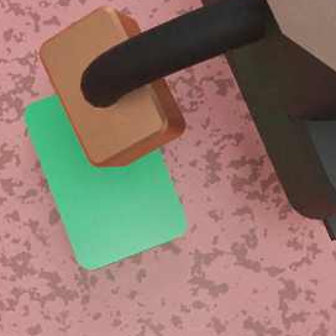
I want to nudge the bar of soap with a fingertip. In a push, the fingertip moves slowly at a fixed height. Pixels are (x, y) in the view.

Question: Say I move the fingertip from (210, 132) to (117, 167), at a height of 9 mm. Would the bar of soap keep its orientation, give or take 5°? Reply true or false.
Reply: true
